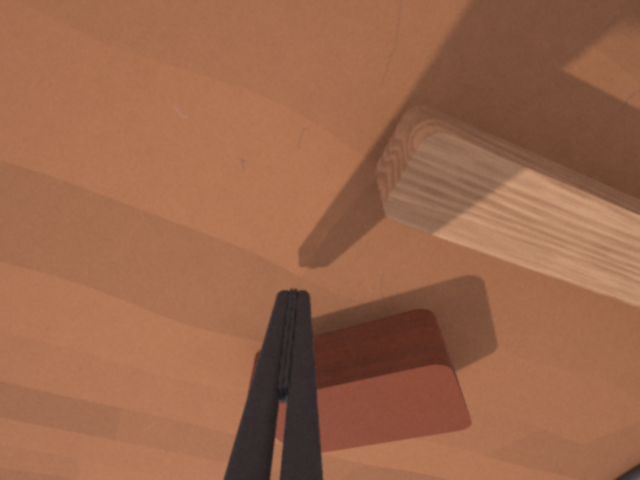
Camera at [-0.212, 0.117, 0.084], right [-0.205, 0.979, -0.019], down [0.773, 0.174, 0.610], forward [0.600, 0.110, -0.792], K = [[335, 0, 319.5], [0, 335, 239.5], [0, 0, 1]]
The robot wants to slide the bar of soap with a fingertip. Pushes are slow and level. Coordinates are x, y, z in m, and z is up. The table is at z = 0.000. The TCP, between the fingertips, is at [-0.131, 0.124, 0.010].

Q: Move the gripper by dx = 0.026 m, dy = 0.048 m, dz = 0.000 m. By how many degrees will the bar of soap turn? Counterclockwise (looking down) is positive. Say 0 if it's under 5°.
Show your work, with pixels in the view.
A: The push goes from [294, 296] to [407, 361].
In the view, it goes mostly right.
The center of mass is at [357, 389]. Projected to the push's height, it's at [357, 384].
The push's line passes above the center of mass.
Pushing right, above the center of mass, turns it clockwise.
Answer: -26
